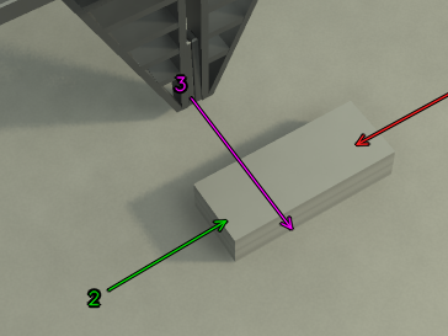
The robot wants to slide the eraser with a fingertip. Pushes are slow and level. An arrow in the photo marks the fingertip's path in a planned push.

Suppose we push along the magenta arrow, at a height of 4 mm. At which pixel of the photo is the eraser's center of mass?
(294, 179)

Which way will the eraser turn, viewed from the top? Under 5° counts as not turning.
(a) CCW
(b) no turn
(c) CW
a
